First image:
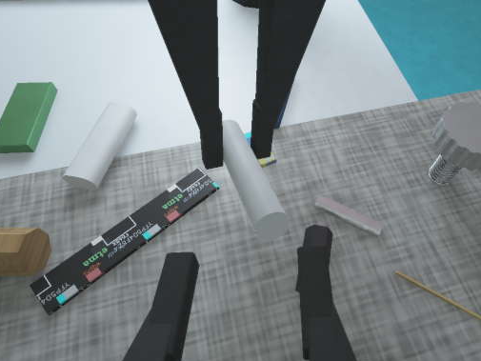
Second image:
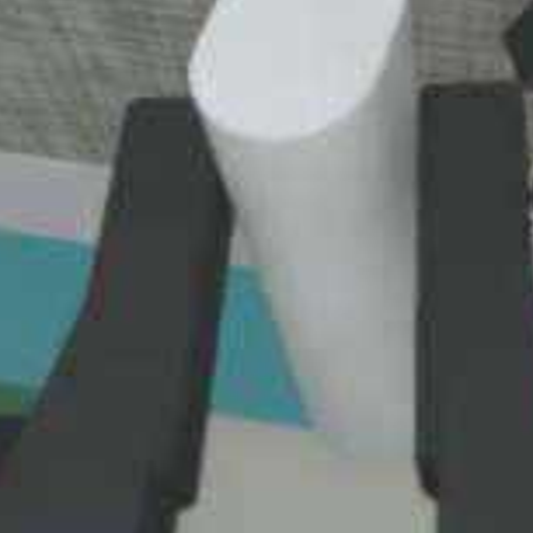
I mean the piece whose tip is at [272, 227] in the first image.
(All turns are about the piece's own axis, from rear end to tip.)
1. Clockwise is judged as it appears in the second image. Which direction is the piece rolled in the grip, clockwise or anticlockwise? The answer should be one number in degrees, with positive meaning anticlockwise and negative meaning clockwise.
-15

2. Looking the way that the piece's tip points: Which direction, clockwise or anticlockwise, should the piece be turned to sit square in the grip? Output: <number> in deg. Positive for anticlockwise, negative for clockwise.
15

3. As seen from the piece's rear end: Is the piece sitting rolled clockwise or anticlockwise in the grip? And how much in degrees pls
15° clockwise

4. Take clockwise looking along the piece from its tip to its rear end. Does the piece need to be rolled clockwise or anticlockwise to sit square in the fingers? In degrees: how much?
15° clockwise
